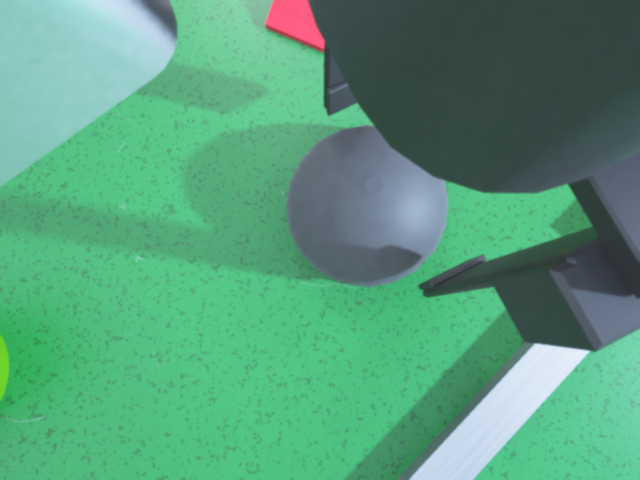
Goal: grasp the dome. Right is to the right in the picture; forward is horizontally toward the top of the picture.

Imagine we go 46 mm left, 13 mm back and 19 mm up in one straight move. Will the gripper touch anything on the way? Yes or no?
No
